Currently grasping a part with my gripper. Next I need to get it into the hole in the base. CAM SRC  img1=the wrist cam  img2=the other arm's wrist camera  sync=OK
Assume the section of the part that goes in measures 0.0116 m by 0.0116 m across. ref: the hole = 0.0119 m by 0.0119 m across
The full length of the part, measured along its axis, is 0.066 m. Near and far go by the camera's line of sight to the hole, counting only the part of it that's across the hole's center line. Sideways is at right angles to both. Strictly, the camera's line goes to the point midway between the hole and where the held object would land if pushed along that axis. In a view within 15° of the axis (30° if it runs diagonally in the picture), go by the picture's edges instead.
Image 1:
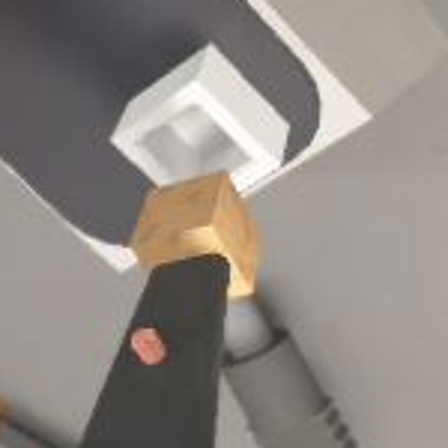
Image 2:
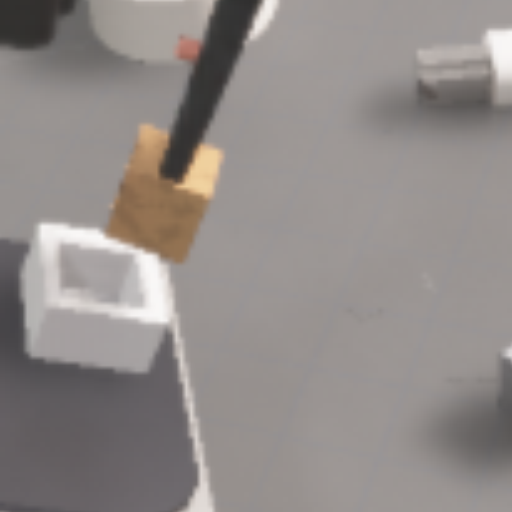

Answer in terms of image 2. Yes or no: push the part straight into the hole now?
No. Twist the part 17° counterclockwise, as seen from its back end. Move the part 3.9 mm left and 2.1 mm closer to the camera. Then guide it straight in.

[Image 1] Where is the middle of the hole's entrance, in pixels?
(194, 153)

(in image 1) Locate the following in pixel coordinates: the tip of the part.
(207, 210)

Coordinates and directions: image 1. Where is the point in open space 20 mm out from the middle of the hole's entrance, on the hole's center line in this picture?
(163, 245)

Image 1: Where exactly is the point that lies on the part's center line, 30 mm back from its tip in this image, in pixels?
(163, 373)

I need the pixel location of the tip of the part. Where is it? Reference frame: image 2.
(149, 228)

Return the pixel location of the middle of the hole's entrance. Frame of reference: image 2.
(102, 271)

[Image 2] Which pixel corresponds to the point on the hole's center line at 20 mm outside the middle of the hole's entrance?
(144, 165)

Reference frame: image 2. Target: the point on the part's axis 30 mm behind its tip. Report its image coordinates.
(217, 53)

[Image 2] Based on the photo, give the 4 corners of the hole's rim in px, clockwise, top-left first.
(58, 238), (137, 250), (147, 306), (65, 294)

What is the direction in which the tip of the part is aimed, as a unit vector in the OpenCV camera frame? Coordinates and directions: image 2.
[-0.21, 0.76, 0.62]

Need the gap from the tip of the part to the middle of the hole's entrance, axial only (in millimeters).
8.7 mm

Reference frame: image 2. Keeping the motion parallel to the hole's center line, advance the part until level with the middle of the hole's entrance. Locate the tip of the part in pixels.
(131, 273)

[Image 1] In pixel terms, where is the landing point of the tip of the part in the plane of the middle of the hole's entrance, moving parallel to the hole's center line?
(218, 172)
